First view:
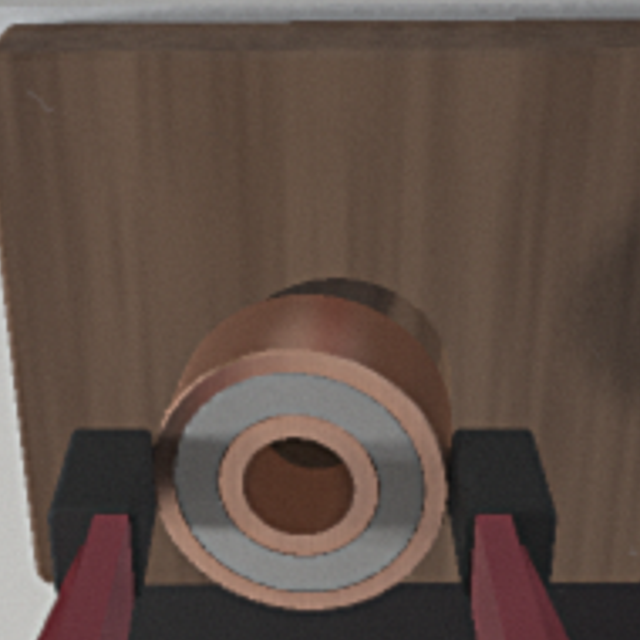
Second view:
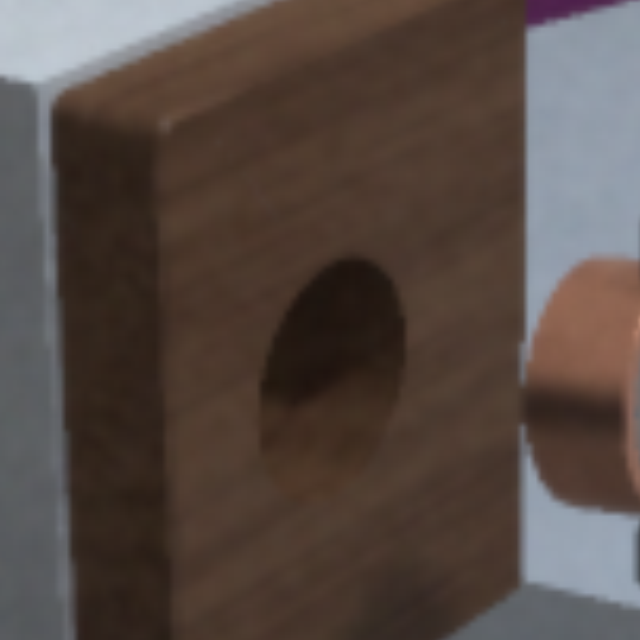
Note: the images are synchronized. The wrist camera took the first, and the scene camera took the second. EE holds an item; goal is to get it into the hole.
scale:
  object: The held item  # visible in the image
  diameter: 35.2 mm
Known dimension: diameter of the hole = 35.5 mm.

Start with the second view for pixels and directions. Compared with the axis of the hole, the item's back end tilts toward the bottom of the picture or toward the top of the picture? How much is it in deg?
up, 6.0°
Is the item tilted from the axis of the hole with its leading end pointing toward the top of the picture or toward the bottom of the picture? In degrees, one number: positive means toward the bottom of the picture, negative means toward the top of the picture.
+6.0
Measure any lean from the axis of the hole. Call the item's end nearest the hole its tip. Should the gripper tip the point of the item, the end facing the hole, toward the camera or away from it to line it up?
Toward the camera
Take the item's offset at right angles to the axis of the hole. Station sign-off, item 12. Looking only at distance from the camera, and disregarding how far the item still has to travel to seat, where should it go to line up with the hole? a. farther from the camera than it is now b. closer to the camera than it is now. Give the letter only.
b
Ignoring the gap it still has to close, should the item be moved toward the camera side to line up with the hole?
Yes
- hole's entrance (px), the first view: (335, 387)
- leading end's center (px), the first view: (313, 423)
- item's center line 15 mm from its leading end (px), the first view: (299, 483)
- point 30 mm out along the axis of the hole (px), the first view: (339, 488)
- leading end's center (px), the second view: (593, 382)
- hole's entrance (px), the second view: (333, 380)
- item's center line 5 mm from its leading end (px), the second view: (624, 386)
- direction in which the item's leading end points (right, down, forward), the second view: [-0.87, -0.10, 0.47]
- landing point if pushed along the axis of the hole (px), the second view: (384, 329)
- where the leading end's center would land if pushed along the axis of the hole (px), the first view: (311, 311)
